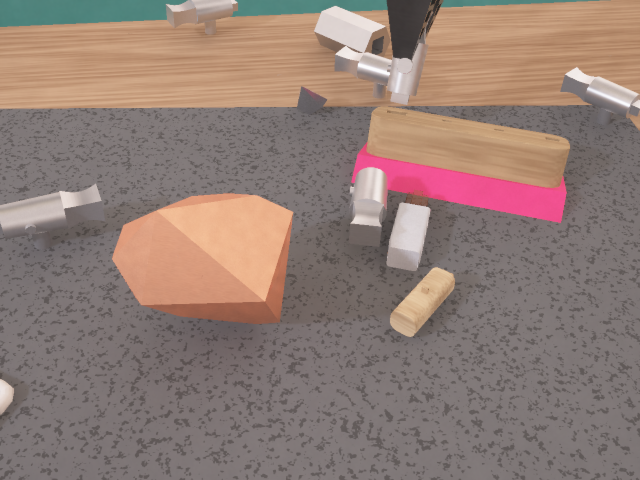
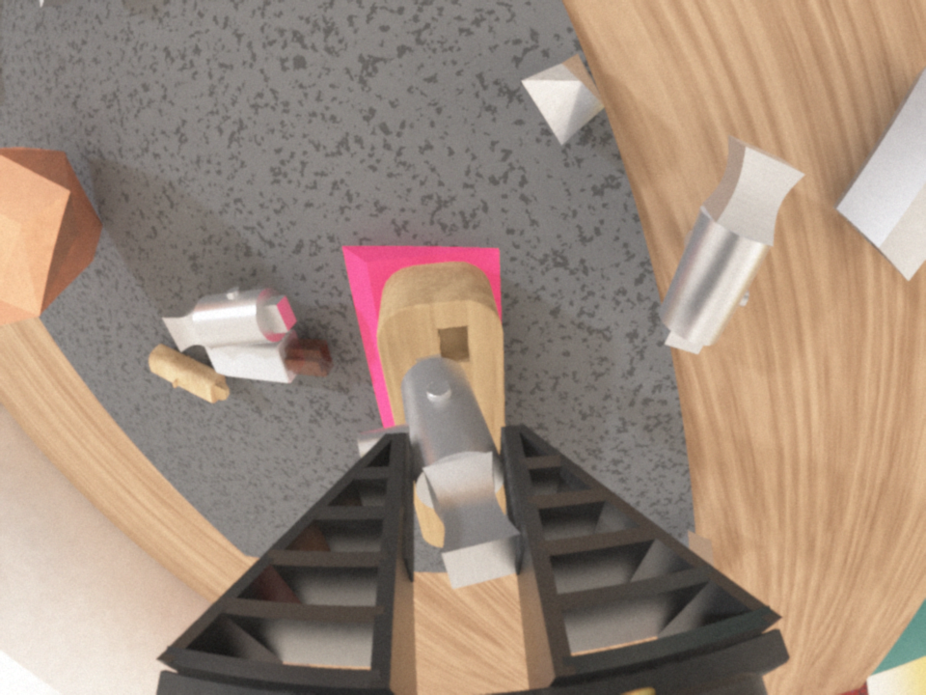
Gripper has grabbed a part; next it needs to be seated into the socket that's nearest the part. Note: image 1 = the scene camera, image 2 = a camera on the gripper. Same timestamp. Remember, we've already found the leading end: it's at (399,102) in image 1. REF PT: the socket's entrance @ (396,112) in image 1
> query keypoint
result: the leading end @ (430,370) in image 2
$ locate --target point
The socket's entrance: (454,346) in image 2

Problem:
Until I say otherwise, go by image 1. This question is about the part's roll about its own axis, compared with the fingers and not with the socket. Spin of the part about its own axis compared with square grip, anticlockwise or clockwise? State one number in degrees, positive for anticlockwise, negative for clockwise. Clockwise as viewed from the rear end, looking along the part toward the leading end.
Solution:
4

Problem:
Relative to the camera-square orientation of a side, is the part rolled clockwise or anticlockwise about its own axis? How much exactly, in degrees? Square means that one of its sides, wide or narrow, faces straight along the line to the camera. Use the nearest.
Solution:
Clockwise, 4°

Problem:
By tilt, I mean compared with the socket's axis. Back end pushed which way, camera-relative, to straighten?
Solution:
Toward the camera.

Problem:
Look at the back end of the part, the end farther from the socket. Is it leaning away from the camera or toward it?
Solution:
Away

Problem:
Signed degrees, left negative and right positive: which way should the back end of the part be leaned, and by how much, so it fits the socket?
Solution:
-3°

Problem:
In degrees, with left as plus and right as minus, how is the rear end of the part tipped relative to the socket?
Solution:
-3°

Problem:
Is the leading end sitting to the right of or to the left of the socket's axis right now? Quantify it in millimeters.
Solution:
Right, 1 mm

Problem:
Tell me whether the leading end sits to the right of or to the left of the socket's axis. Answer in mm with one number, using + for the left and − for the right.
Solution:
-1

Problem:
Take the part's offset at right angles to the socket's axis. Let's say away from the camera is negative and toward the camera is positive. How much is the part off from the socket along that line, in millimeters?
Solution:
+7 mm

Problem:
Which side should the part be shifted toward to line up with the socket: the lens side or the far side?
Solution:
the far side
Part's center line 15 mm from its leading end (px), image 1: (404,77)
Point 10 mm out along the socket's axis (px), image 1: (399,95)
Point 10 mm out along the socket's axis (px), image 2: (457,370)
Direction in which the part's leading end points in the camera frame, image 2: [-0.22, -0.58, 0.78]
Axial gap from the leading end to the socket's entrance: 7 mm
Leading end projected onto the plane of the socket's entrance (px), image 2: (429,353)
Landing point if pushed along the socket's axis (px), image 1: (397,115)

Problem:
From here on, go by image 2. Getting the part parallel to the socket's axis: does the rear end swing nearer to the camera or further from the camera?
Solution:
Nearer
